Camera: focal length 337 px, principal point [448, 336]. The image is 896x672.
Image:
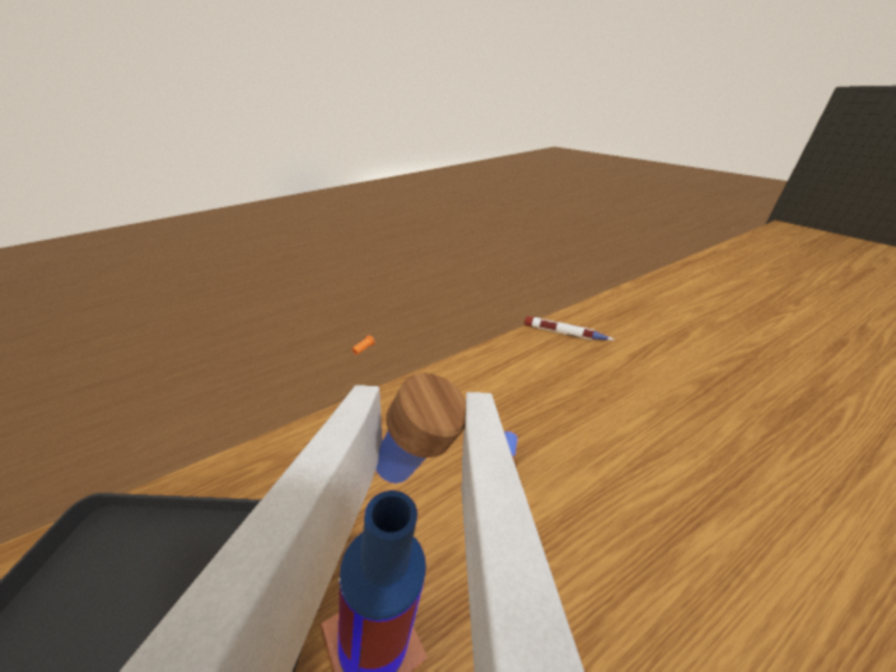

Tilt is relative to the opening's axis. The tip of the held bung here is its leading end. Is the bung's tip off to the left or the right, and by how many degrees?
The left, 16°
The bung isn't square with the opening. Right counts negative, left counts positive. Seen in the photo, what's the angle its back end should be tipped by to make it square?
16°
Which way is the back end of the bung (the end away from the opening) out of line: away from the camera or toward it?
Toward it
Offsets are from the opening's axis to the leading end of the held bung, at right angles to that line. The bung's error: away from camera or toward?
Toward the camera.
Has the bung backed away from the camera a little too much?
No
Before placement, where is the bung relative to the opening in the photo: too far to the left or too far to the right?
It's too far to the left.
